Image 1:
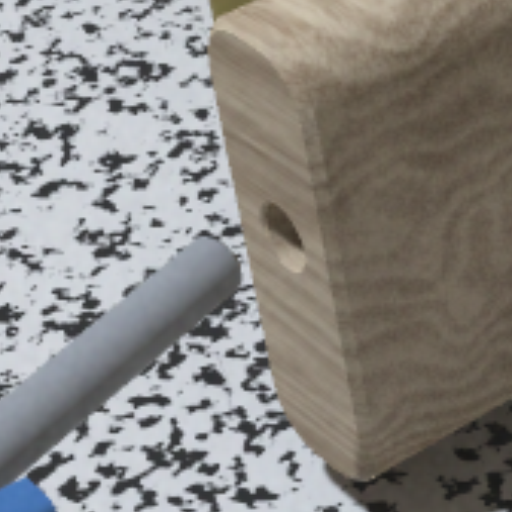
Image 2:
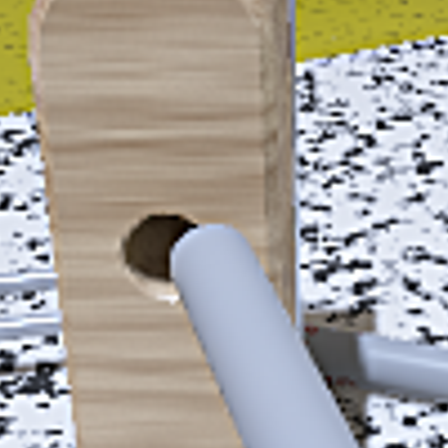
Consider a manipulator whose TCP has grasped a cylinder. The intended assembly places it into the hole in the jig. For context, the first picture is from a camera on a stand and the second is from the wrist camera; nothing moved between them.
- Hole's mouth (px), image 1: (282, 237)
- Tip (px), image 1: (222, 259)
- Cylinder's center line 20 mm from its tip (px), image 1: (135, 332)
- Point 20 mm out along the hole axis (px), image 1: (177, 290)
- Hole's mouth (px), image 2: (168, 257)
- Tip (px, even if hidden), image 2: (209, 258)
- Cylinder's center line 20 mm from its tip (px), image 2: (247, 338)
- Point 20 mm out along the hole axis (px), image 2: (151, 329)
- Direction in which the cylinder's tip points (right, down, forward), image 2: [-0.29, -0.55, 0.78]
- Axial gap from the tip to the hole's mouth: 15 mm
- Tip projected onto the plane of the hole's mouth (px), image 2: (218, 209)
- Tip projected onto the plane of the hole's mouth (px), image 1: (300, 220)

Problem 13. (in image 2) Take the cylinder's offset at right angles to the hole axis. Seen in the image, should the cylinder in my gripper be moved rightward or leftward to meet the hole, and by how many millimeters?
Leftward, 5 mm

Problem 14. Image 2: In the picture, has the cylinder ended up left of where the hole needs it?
No

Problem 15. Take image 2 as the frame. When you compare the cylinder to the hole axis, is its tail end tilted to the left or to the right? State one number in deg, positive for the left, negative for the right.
-17

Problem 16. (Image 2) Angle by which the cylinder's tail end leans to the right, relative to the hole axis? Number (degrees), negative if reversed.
+17

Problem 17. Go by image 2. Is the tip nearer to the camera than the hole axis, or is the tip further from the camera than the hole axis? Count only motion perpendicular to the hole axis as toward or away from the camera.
Nearer

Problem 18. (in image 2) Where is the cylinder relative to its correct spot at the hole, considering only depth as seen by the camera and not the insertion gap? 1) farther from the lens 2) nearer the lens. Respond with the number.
2
